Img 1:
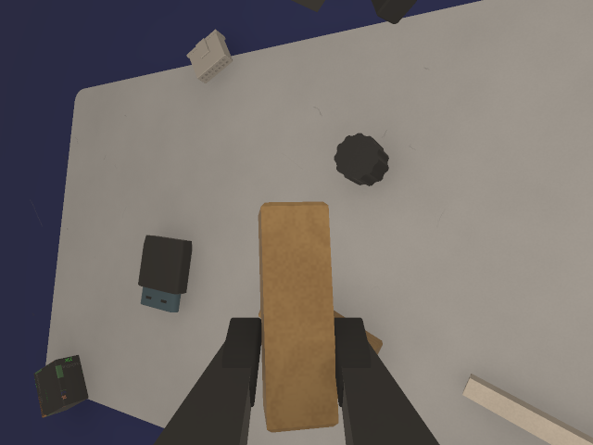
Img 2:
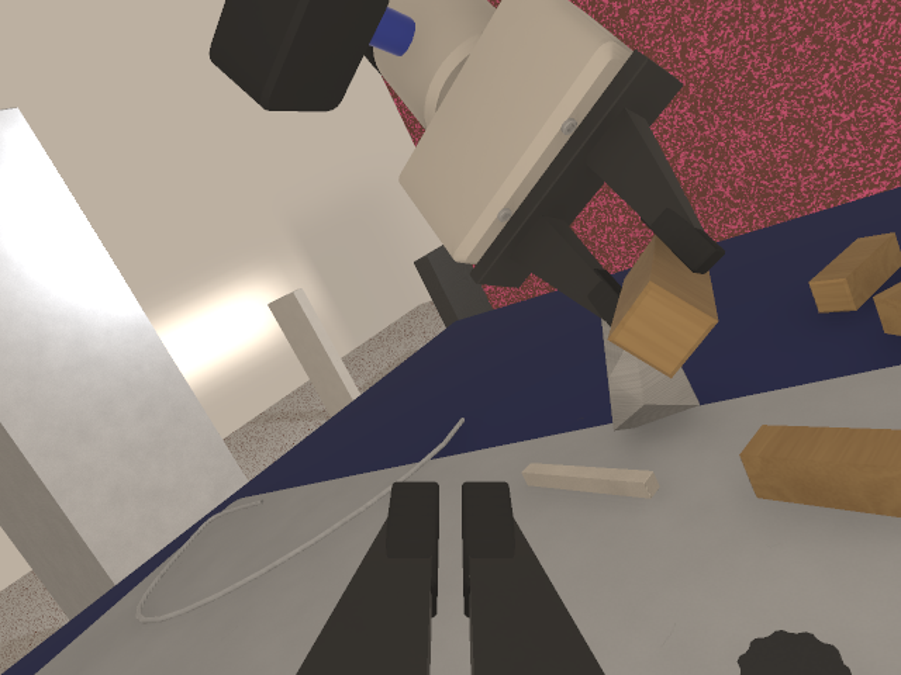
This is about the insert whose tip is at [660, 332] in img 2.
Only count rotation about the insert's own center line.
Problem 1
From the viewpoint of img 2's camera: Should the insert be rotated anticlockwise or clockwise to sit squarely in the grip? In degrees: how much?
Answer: clockwise, 8 degrees
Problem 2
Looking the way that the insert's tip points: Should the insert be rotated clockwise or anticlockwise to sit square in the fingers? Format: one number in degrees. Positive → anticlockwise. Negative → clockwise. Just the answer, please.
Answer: 8
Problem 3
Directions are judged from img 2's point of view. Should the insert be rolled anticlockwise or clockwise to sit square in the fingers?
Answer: clockwise
